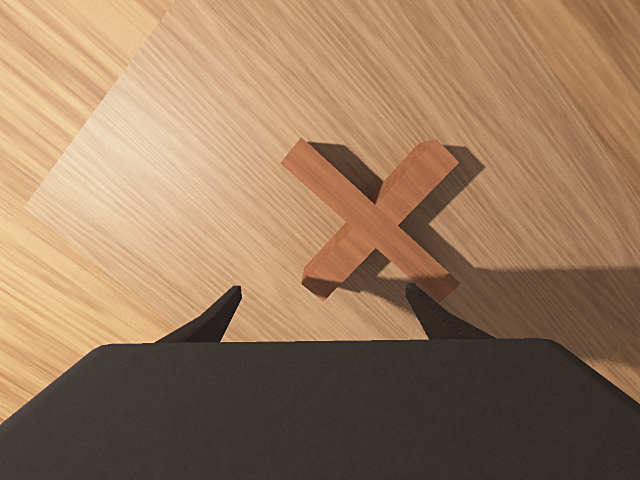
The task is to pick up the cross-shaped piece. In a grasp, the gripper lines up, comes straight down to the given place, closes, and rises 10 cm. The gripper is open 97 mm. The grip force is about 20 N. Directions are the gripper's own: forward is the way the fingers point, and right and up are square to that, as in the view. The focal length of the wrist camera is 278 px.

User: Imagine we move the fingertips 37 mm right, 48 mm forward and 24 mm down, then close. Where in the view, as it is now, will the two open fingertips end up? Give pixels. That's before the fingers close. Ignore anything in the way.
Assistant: (308, 291) and (433, 289)

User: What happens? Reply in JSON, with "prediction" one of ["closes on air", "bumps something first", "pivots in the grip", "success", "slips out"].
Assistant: {"prediction": "bumps something first"}

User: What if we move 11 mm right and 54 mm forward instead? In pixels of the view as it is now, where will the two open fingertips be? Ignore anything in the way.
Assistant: (274, 261) and (399, 259)

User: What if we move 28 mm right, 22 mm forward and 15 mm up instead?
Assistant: (290, 255) and (439, 252)
